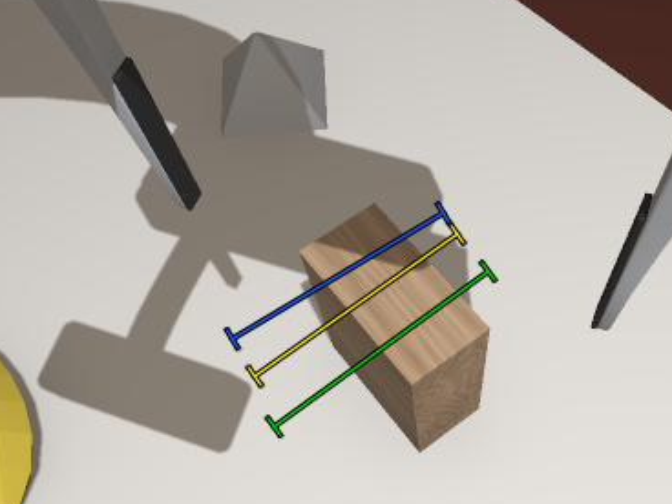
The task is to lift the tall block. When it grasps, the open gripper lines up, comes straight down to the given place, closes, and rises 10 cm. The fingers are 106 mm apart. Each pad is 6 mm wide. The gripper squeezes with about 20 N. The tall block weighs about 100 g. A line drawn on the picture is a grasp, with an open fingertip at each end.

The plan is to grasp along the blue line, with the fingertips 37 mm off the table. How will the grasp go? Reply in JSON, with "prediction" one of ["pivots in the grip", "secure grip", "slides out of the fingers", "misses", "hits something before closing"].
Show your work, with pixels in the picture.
Open fingertips: (232, 338) and (443, 213)
Way in: clear.
Between the pads: nothing. They close 3 mm to the side of it.
Answer: {"prediction": "misses"}
